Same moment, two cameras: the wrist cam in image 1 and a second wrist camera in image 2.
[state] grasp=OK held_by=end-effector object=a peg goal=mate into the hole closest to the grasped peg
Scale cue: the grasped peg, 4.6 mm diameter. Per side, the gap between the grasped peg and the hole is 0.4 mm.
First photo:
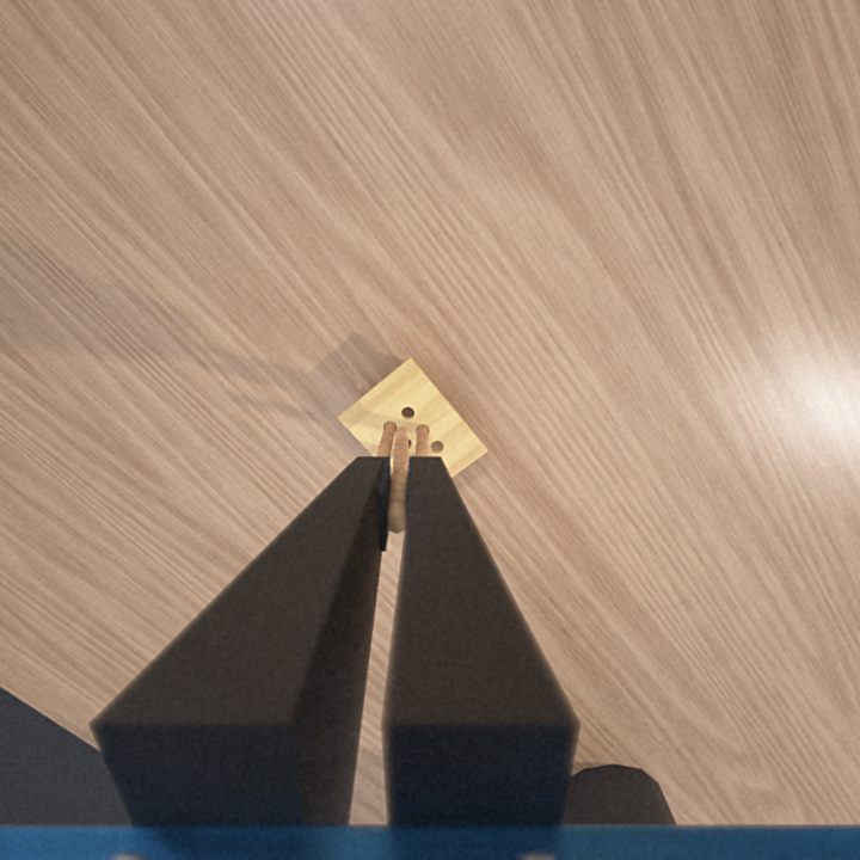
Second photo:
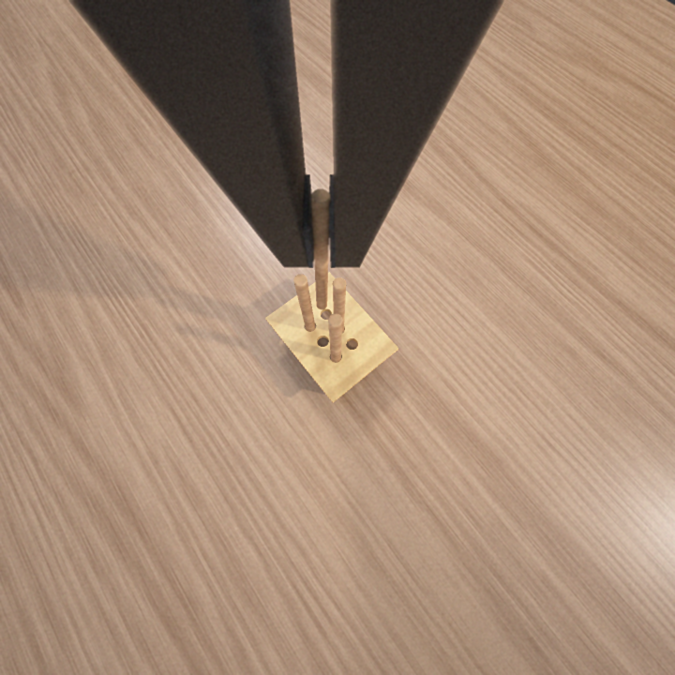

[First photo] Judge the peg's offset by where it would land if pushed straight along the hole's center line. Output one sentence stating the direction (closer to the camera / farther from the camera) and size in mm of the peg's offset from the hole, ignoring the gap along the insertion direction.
The peg is 2 mm farther from the camera.

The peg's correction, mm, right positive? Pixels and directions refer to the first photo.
1 mm

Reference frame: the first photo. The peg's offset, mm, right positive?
-1 mm

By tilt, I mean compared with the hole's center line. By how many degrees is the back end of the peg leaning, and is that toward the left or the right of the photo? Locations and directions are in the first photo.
2°, toward the right.

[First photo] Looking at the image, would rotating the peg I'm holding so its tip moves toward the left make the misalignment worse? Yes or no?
Yes

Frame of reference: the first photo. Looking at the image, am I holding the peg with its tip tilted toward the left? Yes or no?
Yes
